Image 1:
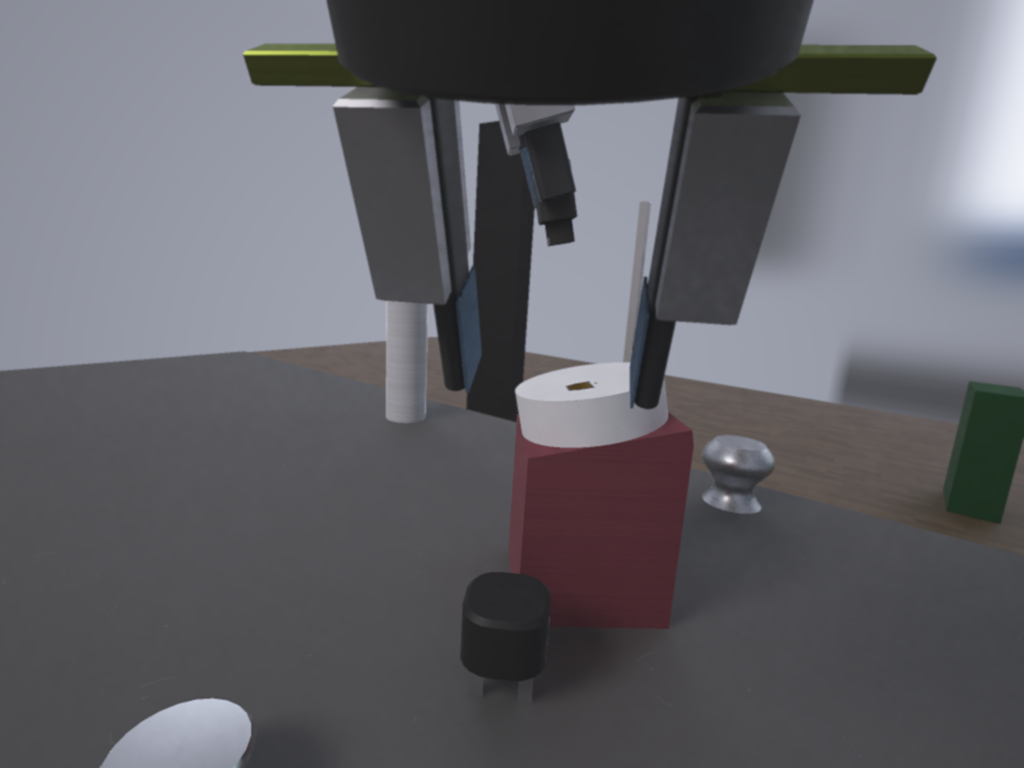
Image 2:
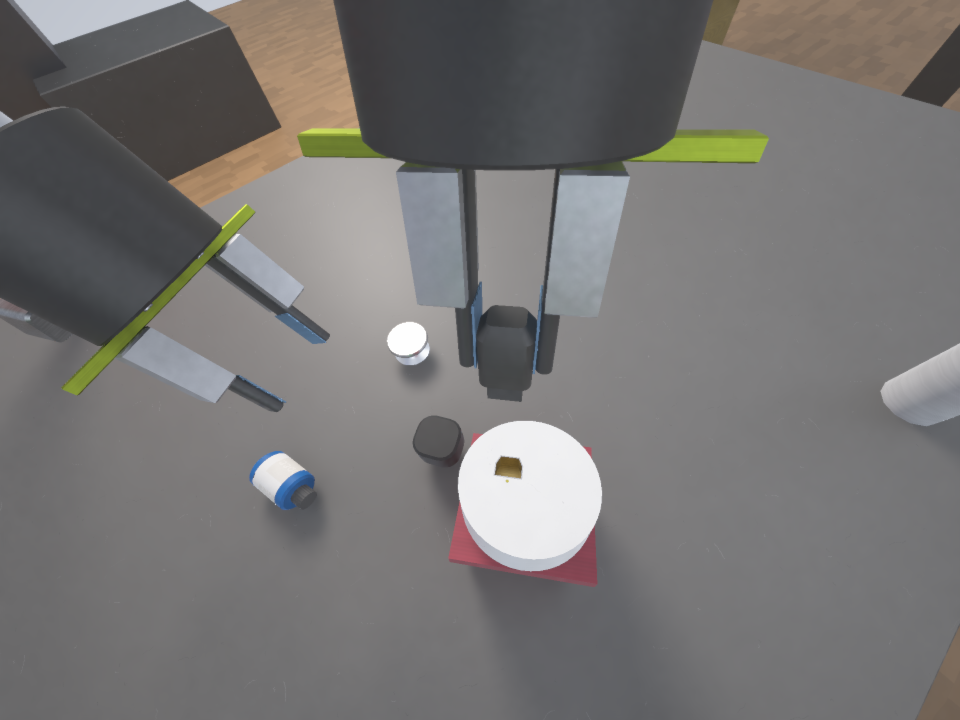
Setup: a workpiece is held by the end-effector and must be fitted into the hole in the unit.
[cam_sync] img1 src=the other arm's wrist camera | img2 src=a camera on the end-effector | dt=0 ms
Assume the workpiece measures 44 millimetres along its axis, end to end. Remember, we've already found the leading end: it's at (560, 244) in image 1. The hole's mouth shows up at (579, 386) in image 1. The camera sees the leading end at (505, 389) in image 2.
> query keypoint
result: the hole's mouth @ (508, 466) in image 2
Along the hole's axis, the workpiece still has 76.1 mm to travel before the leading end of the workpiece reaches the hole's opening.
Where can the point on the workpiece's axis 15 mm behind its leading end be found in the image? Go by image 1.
(556, 214)

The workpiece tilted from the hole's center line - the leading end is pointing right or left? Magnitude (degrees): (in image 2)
0°

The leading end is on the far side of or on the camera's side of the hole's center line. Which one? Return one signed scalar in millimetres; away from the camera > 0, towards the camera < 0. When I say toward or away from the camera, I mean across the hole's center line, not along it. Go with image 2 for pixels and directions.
+0.3

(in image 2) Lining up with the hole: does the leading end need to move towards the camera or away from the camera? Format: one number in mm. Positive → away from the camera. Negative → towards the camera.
-0.3

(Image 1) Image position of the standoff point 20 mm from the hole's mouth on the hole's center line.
(574, 350)

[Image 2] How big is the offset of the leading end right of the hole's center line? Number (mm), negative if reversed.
-2.7

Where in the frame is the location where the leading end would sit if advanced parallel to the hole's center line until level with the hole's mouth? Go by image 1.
(580, 387)

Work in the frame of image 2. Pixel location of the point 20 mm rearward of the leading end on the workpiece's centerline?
(506, 360)

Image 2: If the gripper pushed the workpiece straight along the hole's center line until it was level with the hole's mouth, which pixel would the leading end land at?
(504, 466)

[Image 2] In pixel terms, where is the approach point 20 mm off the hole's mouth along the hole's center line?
(509, 450)
